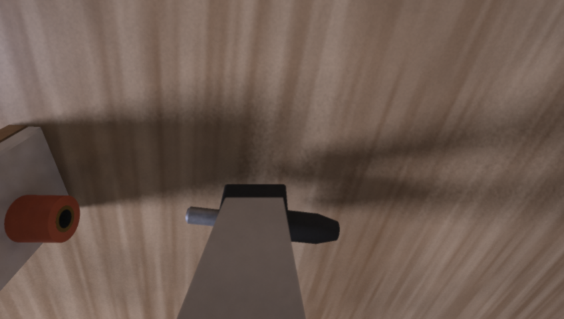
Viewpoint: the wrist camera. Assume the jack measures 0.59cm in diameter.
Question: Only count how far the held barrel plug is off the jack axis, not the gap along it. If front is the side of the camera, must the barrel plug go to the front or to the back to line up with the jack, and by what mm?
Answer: To the back, 1.3 mm.
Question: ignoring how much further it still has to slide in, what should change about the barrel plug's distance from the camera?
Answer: make it farther
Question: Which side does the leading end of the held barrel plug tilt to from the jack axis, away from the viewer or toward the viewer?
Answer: Toward
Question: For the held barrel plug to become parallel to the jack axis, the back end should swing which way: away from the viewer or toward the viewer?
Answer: Toward
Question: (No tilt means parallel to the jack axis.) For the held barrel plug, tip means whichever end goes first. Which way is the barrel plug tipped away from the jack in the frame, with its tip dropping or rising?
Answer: rising
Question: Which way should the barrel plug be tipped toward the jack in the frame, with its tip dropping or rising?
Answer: dropping
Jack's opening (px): (65, 218)
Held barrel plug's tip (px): (186, 214)
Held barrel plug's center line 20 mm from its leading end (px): (249, 221)
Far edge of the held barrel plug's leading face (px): (187, 214)
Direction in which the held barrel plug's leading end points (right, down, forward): [-0.98, -0.14, -0.15]
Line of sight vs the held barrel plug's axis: 82°
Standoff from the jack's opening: 37.7 mm
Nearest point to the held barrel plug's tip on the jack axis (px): (187, 220)
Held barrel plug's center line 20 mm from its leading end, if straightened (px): (250, 215)
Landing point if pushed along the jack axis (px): (63, 213)
